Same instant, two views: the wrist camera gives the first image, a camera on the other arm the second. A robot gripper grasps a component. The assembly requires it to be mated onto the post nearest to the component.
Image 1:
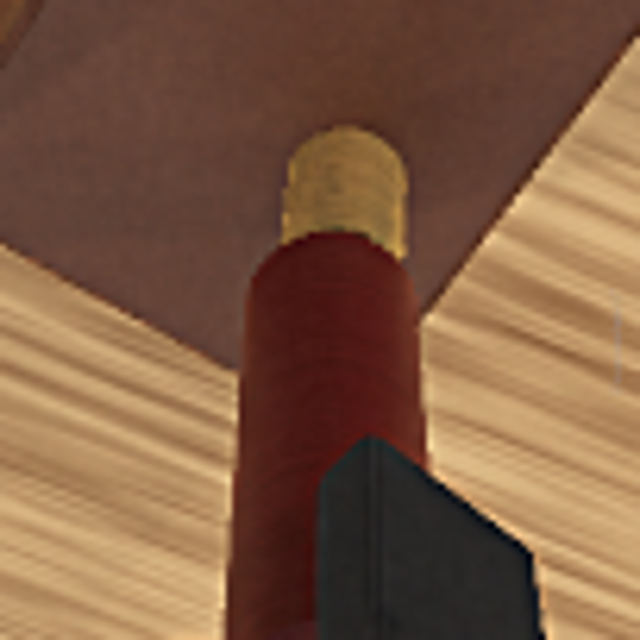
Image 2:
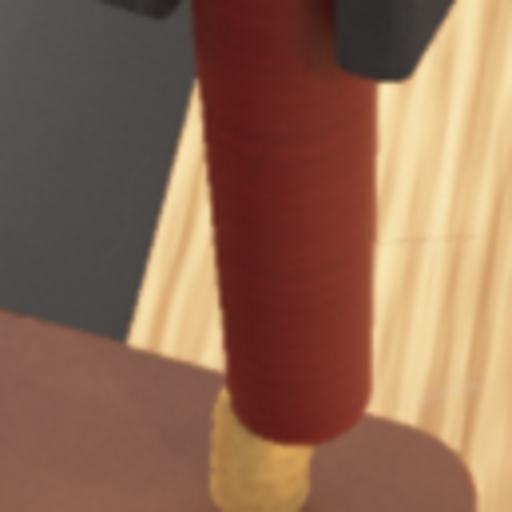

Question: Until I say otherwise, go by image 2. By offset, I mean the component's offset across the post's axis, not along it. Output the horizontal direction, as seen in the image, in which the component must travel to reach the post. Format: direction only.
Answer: left
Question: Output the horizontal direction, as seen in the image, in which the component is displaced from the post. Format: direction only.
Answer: right
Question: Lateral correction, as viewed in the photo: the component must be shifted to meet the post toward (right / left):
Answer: Left
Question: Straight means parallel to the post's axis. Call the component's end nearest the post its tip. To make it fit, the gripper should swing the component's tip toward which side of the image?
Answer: Left
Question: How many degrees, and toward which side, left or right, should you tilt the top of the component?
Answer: 5.5 degrees, right
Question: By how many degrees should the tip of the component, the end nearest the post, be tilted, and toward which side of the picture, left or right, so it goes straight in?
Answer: 5.5° to the left
